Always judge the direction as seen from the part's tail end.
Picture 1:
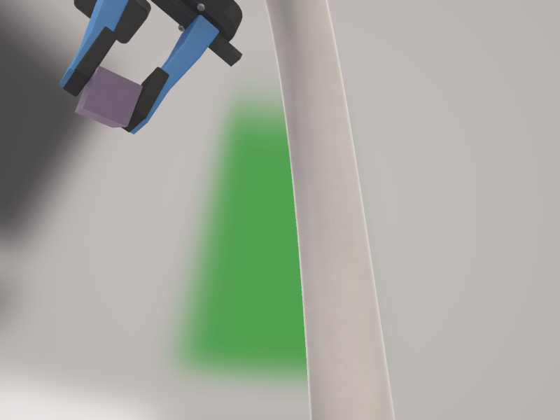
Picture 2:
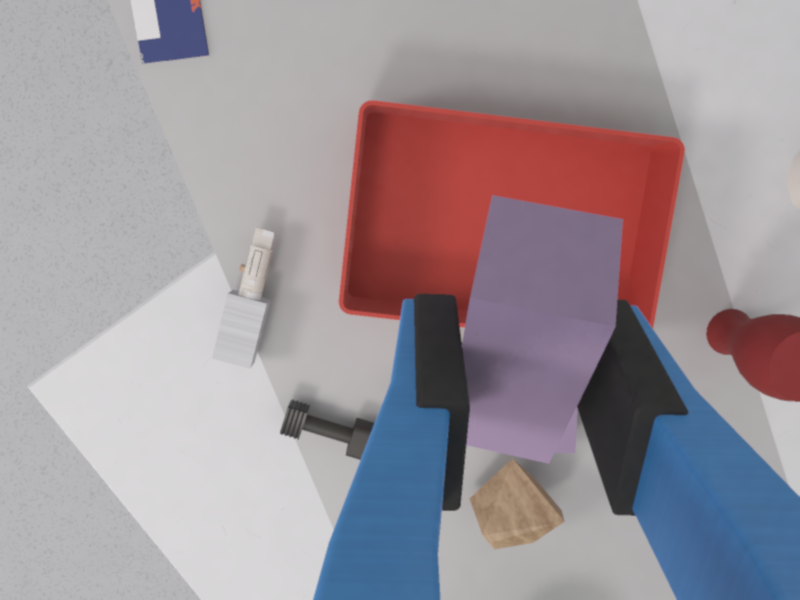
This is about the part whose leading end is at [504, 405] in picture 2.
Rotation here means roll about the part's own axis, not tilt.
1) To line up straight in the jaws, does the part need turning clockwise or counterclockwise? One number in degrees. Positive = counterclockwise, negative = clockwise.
12
